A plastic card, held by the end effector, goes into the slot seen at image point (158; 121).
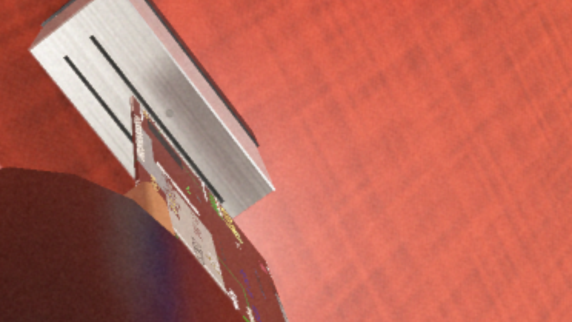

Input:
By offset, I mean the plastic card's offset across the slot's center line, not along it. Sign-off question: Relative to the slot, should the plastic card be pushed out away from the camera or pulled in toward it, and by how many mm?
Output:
In toward the camera, 13.5 mm

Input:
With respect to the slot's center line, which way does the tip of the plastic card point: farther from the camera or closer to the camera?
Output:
Closer

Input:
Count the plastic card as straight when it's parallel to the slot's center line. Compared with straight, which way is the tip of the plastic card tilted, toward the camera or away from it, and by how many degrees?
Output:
Toward the camera, 1.6°

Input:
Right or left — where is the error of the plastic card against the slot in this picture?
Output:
Right

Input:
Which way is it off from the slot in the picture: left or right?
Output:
Right

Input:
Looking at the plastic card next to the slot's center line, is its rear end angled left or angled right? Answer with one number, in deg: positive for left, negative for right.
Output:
-1.3

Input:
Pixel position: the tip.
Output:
(199, 181)

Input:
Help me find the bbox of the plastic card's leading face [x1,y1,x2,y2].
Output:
[133, 99, 262, 258]

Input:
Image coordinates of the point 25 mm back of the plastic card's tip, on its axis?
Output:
(210, 223)

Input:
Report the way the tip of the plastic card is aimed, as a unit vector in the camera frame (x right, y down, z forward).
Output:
[0.00, -0.30, 0.96]

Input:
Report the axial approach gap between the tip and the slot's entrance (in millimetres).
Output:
9.9

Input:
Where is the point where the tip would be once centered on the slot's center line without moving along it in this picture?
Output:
(159, 132)

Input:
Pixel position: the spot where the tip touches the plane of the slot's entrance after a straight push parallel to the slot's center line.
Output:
(197, 168)
